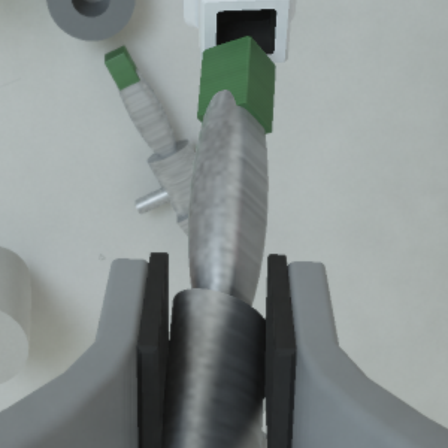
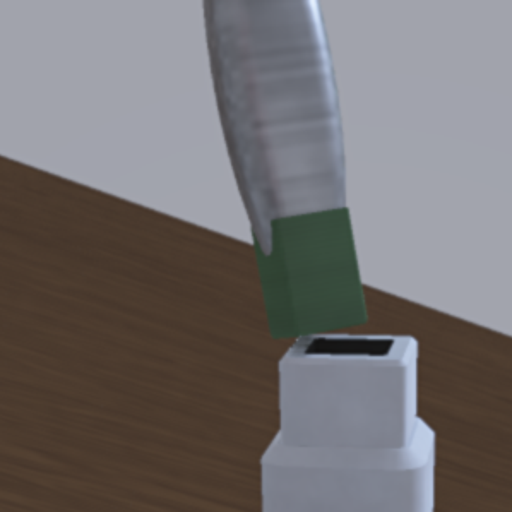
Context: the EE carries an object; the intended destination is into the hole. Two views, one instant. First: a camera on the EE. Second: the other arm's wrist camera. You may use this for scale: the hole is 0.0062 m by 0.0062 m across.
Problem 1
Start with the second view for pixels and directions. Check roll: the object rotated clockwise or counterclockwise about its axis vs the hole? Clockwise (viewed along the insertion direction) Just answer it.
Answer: Counterclockwise
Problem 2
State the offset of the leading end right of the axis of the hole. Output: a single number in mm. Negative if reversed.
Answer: -2.3
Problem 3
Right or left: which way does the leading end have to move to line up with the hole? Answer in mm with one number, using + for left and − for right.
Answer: -2.3
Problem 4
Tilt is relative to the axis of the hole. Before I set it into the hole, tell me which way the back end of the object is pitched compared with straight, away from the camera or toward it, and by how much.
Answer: Away from the camera by 9°
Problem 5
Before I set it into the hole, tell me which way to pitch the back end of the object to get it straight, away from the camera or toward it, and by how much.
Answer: Toward the camera by 9°
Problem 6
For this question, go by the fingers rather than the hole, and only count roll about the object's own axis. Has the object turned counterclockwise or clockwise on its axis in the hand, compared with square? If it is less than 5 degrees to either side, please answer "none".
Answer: Counterclockwise
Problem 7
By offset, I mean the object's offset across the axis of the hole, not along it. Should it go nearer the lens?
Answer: Yes
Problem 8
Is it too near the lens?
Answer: No
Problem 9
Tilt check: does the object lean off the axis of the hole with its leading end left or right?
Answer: Right
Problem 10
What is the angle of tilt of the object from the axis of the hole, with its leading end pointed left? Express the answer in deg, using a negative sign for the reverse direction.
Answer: -10
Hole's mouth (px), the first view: (245, 33)
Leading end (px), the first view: (239, 57)
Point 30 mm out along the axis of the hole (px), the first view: (270, 257)
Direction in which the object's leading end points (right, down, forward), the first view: [0.08, -0.91, 0.42]
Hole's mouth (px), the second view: (350, 346)
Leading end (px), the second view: (319, 331)
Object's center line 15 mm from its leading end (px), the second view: (282, 125)
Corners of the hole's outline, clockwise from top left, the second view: (315, 337), (395, 339), (387, 356), (302, 354)
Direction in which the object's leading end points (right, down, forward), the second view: [0.18, 0.96, 0.24]
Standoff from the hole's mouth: 1.0 mm
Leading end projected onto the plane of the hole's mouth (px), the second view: (319, 344)
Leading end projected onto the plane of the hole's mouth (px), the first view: (238, 51)
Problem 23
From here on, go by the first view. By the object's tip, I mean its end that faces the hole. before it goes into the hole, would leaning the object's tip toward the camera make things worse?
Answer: yes
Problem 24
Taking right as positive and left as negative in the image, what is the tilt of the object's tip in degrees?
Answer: 8°
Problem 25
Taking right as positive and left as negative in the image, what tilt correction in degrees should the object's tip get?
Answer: -8°
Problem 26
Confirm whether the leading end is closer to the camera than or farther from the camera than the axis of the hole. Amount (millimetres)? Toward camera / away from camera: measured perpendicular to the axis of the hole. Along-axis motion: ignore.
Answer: 2.4 mm farther
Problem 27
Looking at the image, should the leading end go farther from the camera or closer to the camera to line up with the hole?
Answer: Closer
